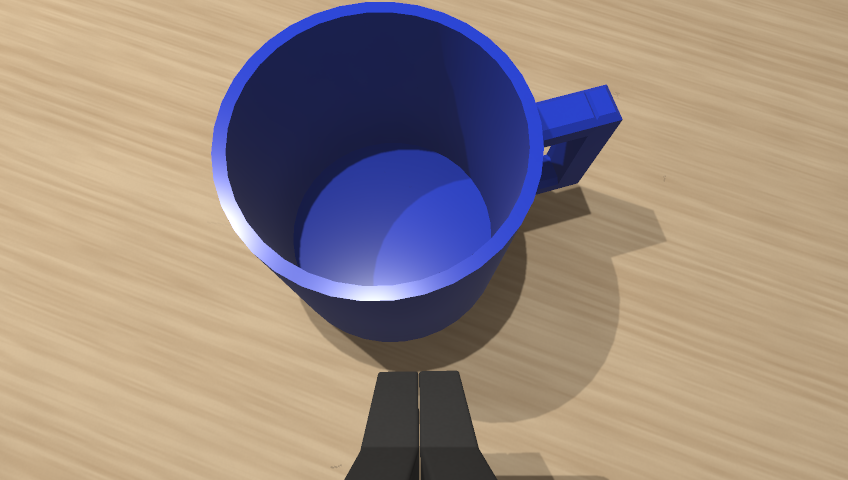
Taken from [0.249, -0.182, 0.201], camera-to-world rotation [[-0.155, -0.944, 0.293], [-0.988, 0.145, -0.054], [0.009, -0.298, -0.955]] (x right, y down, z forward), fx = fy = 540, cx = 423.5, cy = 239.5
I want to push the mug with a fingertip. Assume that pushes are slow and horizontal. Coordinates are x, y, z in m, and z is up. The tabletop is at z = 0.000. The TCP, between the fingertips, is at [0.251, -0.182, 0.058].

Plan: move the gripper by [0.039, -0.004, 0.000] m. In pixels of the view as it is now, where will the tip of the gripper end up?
[411, 249]

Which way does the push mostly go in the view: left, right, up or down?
up

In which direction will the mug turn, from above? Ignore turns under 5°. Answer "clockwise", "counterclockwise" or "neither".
neither

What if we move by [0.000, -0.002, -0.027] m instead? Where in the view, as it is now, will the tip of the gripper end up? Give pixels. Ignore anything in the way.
[426, 398]

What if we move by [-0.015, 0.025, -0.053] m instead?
[353, 457]

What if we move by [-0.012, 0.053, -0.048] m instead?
[265, 465]

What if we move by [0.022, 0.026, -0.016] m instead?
[319, 336]
